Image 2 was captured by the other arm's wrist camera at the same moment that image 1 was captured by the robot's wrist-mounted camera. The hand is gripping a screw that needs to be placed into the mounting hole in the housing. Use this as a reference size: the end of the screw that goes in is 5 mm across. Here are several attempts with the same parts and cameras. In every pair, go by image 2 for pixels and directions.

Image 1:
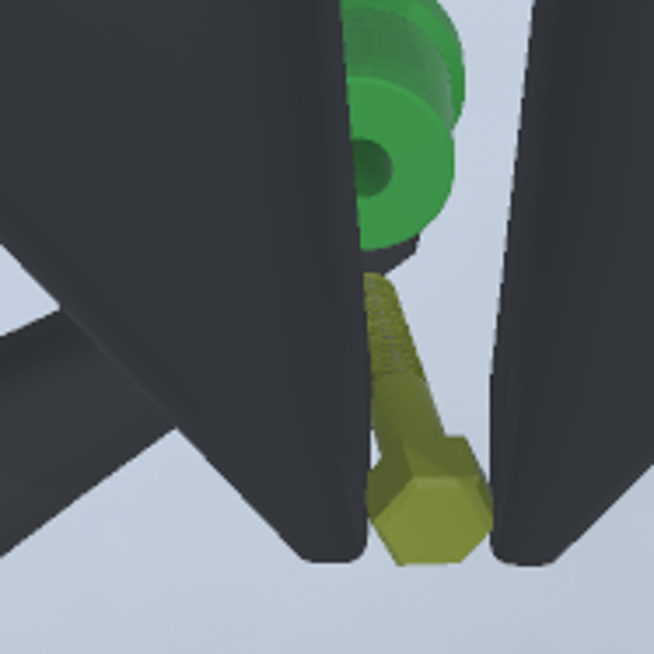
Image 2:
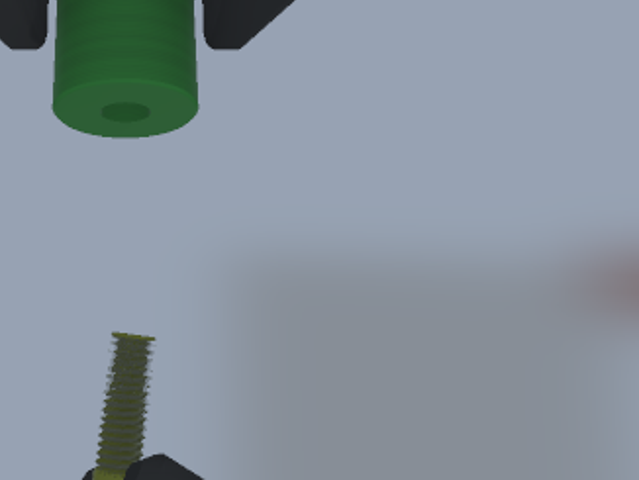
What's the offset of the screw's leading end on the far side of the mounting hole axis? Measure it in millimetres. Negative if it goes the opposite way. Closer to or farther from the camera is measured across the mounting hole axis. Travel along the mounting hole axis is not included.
1.5
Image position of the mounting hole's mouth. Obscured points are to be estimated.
[125, 112]

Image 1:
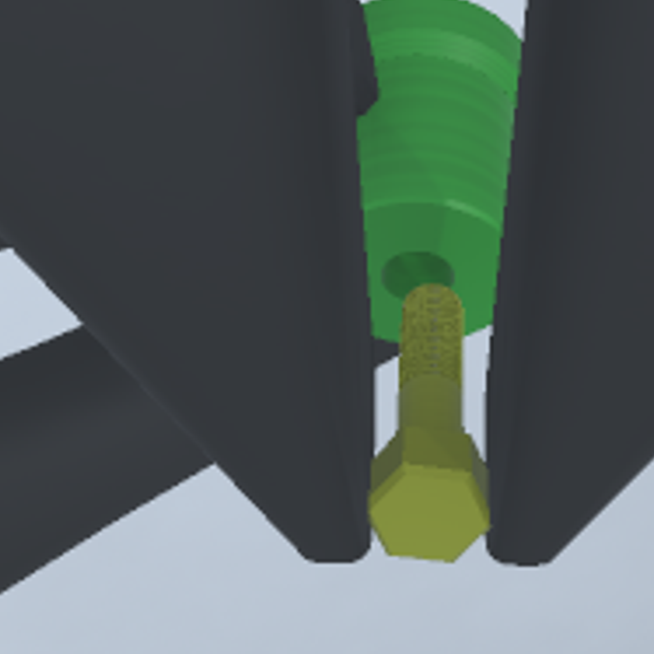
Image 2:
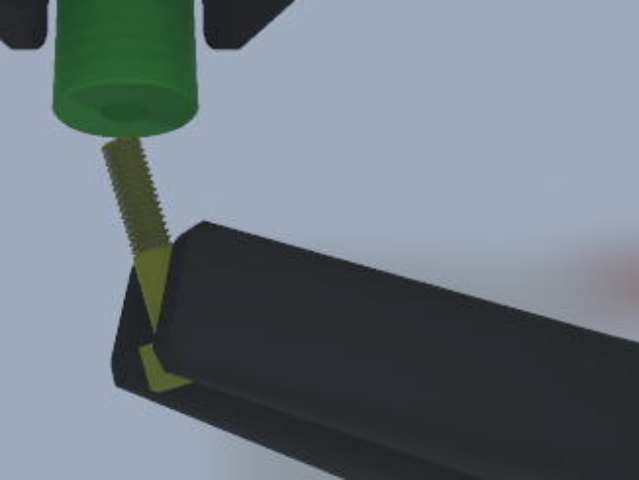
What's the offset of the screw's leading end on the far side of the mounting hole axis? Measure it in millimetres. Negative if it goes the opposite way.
1.1
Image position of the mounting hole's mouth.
[125, 112]

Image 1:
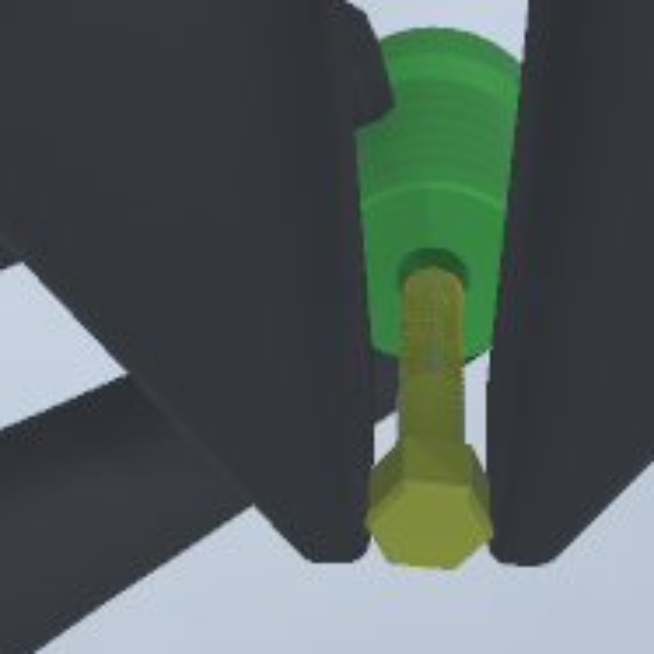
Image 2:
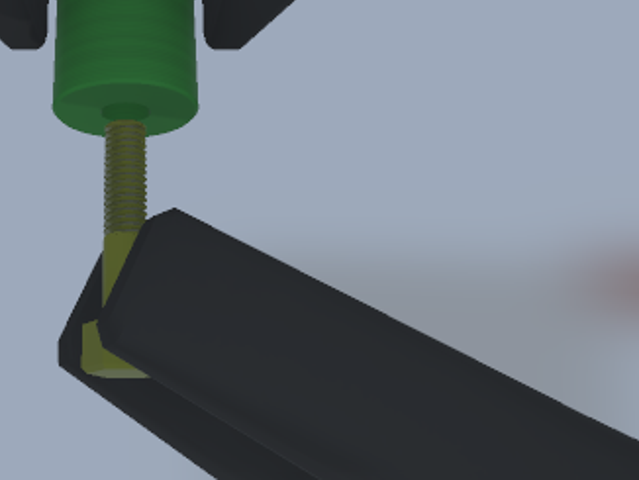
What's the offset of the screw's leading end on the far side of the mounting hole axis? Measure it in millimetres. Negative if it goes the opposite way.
0.0
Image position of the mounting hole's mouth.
[125, 112]
